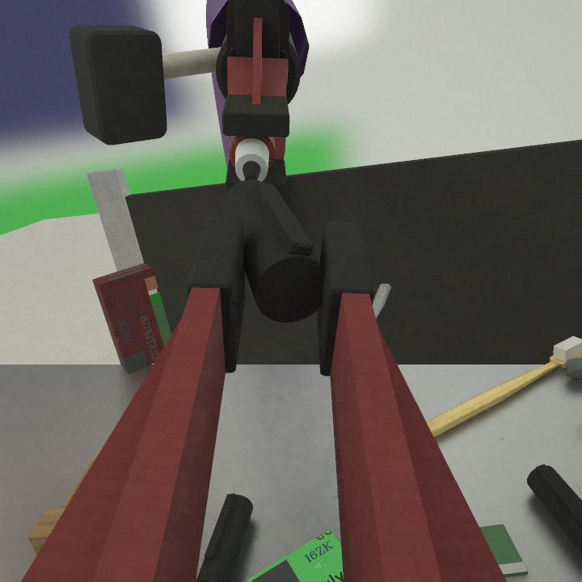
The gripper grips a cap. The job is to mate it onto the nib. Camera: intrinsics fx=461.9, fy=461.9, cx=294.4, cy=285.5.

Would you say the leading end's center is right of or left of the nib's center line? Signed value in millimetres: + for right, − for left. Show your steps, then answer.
Leading end at (250, 205), nib at (251, 180)
Gap along the axis ≈ 24.6 mm
Pushed straight on, it lands at (251, 170)
Its miss has a component of 0.1 px right
Scale that way ≈ 3.06 px/mm
Offset = 0.1 / 3.06 = 0.0 mm
Final answer: 0.0

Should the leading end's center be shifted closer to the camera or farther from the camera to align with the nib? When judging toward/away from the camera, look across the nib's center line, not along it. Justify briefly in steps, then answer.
Leading end at (250, 205), nib at (251, 180)
Gap along the axis ≈ 24.6 mm
Pushed straight on, it lands at (251, 170)
Its miss has a component of 10.0 px closer to the camera
Scale that way ≈ 2.87 px/mm
Offset = 10.0 / 2.87 = 3.5 mm
Final answer: farther

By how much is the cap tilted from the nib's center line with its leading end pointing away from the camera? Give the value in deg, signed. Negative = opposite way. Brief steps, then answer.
Leading end at (250, 205)
30 mm back along its center line: (273, 252)
If it were straight, that would be at (247, 264)
The difference has a component of 11.8 px closer to the camera
At about 3.62 px/mm, that's 11.8 / 3.62 = 3.3 mm
Its tail end leans asin(3.3 / 30) = 6° that way, so its leading end points farther from the camera
Final answer: 6

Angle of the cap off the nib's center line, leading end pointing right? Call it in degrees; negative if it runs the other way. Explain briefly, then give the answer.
Leading end at (250, 205)
30 mm back along its center line: (273, 252)
If it were straight, that would be at (247, 264)
The difference has a component of 25.3 px right
At about 4.34 px/mm, that's 25.3 / 4.34 = 5.8 mm
Its tail end leans asin(5.8 / 30) = 11° that way, so its leading end points left
Final answer: -11

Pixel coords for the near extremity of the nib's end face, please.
(251, 175)

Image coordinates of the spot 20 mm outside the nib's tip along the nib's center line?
(249, 208)

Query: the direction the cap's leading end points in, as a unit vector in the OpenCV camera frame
[-0.26, -0.51, 0.82]
